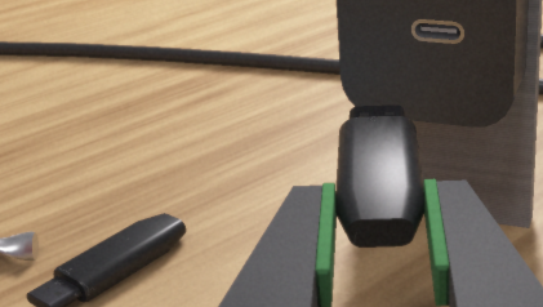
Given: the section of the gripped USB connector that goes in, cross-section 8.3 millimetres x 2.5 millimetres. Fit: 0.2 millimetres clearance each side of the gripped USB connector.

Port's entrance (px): [437, 31]
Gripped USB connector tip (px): [377, 112]
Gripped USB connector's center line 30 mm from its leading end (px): [380, 215]
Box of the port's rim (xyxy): [415, 23, 460, 39]
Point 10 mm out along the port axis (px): [423, 50]
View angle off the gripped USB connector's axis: 24°
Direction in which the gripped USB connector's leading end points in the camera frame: [-0.01, -0.41, 0.91]
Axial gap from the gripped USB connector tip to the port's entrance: 36.0 mm
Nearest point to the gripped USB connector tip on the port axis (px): [376, 112]
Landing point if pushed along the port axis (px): [437, 31]

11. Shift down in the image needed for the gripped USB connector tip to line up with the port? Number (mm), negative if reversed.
0.0

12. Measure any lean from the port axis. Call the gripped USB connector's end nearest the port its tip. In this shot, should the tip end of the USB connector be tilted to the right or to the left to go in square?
It should be tilted to the right.

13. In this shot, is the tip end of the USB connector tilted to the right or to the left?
It's tilted to the left.
